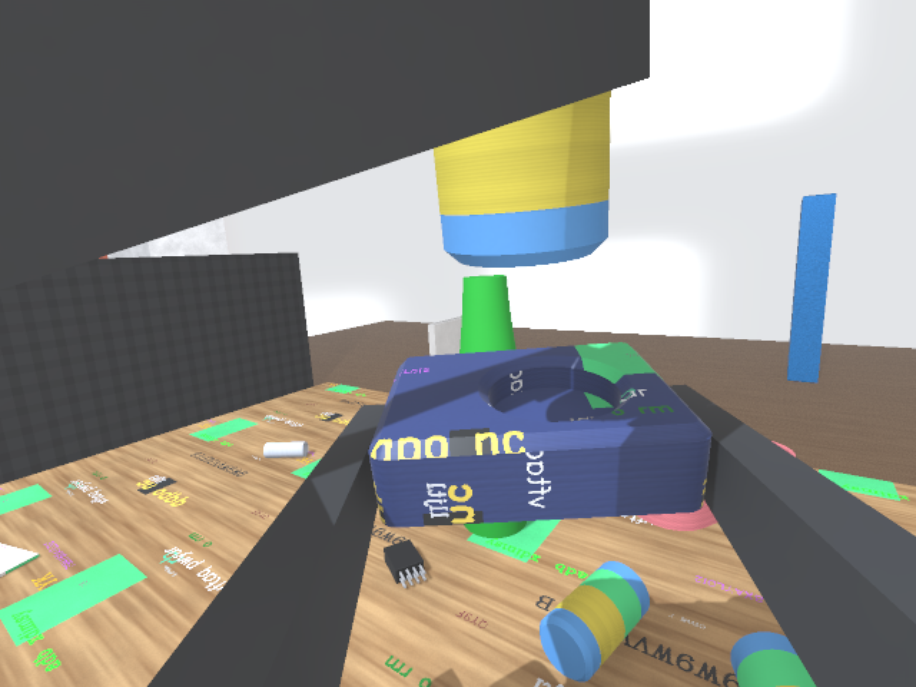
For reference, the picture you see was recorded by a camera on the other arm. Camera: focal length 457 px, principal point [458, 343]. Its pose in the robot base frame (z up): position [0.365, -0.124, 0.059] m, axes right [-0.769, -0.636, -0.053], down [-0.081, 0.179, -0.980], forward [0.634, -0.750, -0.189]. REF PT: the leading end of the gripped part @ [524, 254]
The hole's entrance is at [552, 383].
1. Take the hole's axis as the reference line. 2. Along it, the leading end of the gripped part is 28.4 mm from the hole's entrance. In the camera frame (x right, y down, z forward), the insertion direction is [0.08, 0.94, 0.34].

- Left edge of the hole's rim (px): [488, 384]
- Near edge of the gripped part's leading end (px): [522, 266]
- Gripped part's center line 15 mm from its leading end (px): [519, 147]
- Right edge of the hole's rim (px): [620, 383]
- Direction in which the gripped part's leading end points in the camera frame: [0.09, 0.94, 0.33]
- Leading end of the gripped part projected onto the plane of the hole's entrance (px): [529, 419]
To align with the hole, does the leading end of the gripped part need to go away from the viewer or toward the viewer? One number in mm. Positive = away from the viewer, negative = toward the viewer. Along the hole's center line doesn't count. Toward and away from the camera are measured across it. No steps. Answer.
14
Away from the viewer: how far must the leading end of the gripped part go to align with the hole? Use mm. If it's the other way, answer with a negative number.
14
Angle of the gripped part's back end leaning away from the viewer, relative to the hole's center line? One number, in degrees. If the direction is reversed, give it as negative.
0.7
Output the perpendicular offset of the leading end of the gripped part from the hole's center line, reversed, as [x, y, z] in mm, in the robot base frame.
[3.2, -14.3, 2.3]
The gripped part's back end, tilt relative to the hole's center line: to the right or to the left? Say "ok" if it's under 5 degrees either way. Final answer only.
ok
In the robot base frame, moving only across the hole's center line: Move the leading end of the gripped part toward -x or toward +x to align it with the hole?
+x
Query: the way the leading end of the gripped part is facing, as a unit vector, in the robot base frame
[0.06, -0.14, -0.99]
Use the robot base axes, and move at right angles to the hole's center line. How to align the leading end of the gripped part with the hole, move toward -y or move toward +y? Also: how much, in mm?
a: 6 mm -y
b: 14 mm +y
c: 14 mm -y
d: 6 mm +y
c
